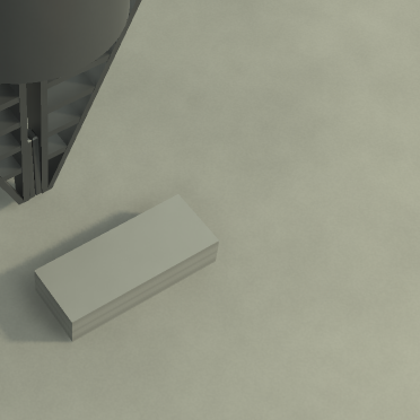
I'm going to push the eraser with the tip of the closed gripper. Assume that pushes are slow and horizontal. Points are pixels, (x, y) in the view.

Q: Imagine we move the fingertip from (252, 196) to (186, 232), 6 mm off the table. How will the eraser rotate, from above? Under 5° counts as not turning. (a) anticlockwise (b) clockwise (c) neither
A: c
